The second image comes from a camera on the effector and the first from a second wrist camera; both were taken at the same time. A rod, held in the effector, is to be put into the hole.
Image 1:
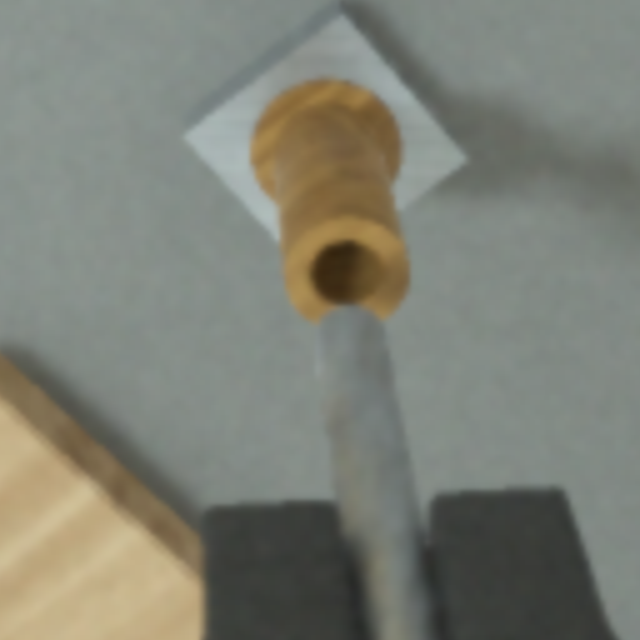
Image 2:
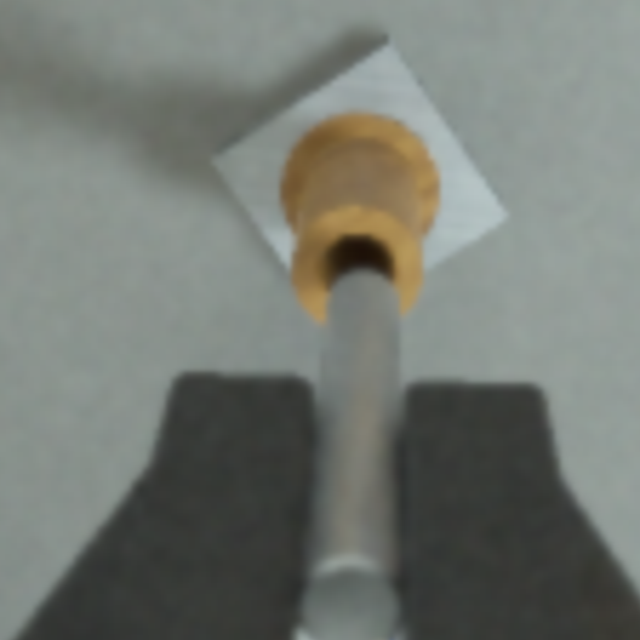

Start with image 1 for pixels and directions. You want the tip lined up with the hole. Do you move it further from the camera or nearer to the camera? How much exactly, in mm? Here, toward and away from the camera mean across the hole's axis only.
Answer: 0.1 mm nearer
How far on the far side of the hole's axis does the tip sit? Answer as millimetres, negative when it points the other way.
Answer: 0.1
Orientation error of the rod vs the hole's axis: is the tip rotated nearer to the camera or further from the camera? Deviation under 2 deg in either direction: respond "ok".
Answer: ok
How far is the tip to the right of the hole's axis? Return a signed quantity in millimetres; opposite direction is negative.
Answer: -0.6
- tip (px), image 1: x=349, y=334
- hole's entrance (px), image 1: x=347, y=275
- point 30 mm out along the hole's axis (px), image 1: x=382, y=483
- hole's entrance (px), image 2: x=357, y=270
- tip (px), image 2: x=363, y=305
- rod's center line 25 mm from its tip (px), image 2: x=358, y=419
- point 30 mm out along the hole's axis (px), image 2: x=351, y=401
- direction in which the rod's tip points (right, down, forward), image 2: [0.01, -0.26, 0.97]
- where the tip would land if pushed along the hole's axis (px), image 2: x=364, y=269
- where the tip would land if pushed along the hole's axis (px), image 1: x=340, y=277
